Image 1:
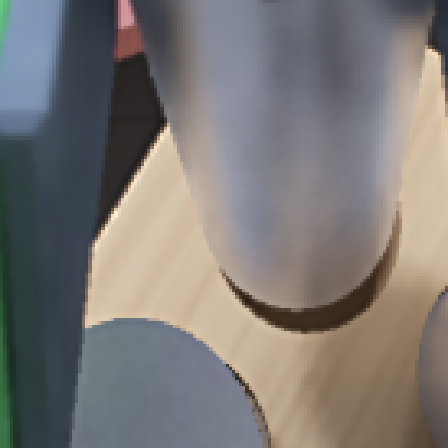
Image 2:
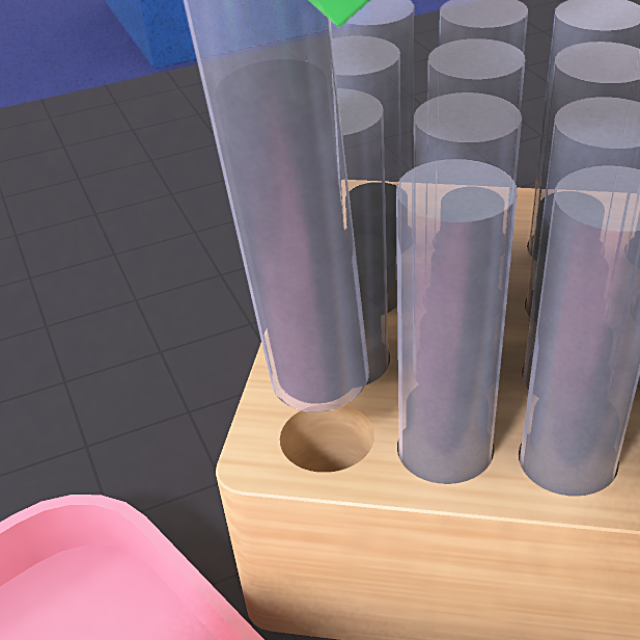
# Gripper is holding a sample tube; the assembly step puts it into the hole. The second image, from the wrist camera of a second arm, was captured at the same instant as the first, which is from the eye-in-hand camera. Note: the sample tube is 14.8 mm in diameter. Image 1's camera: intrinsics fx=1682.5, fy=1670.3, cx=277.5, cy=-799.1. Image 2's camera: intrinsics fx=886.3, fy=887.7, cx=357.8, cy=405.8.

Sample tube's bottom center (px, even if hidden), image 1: (297, 194)
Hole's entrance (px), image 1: (306, 219)
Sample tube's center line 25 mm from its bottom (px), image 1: (292, 120)
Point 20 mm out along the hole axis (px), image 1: (310, 191)
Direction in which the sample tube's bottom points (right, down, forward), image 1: [0.02, 0.64, 0.77]
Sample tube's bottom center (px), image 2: (320, 380)
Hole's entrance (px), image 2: (327, 436)
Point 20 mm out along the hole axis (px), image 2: (318, 342)
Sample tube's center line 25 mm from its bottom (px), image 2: (297, 245)
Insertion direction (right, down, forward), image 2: [0.04, 0.72, 0.70]
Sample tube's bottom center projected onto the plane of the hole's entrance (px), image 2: (326, 441)
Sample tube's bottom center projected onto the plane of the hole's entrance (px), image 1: (295, 213)
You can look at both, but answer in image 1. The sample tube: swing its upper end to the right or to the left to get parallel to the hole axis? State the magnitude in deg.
1.2° right
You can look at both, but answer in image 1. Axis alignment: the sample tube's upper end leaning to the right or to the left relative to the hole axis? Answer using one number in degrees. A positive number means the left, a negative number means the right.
+1.2
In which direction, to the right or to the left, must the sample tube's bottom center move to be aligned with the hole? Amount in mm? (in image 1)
1 mm right
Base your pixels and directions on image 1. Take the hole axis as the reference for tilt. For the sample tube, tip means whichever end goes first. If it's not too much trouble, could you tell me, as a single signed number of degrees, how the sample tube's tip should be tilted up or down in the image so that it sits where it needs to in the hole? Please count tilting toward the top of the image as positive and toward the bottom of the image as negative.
+3.6°
